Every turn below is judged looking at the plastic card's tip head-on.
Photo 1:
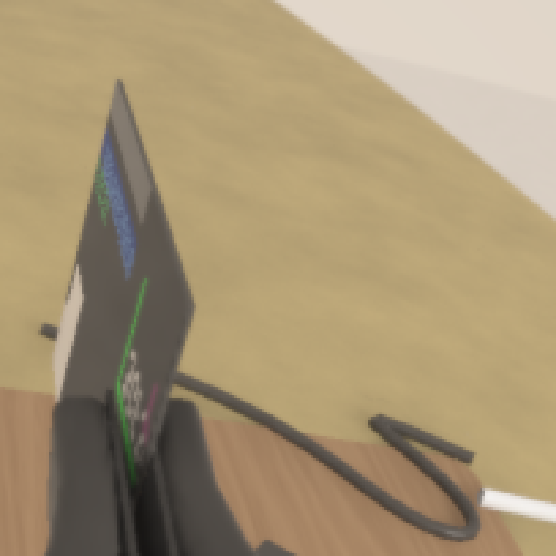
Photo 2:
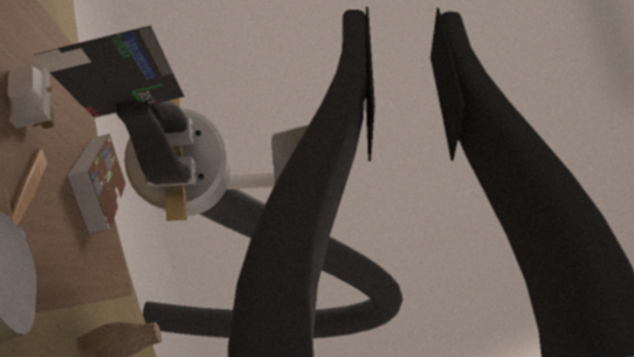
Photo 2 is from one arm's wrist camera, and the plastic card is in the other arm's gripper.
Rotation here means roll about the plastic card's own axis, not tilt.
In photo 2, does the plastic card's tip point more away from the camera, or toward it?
Toward

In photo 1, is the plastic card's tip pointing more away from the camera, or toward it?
Away

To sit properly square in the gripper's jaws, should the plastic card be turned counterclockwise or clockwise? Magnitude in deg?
9.1° clockwise

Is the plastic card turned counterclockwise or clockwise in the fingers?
Counterclockwise
